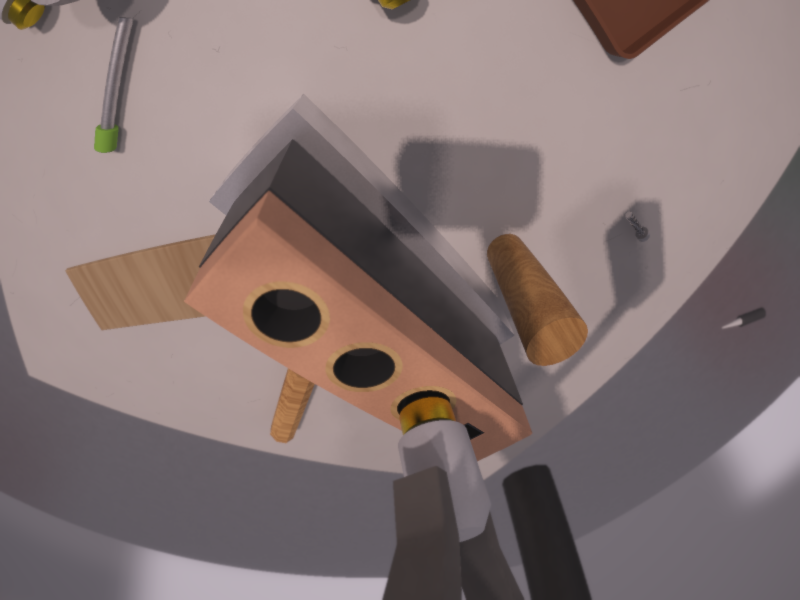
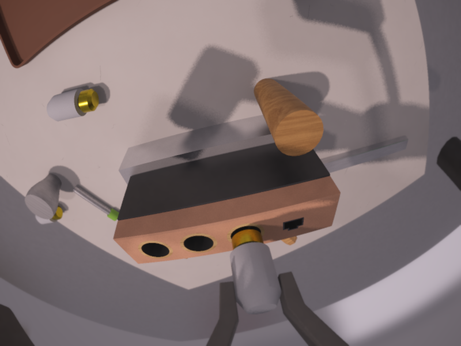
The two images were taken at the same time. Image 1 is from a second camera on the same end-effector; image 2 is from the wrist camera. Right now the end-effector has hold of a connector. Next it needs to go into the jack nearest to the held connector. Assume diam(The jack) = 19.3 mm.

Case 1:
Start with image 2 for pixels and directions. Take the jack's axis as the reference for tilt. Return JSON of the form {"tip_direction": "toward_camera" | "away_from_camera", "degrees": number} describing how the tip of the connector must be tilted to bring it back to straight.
{"tip_direction": "toward_camera", "degrees": 4}
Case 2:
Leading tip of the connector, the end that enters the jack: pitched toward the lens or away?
Away
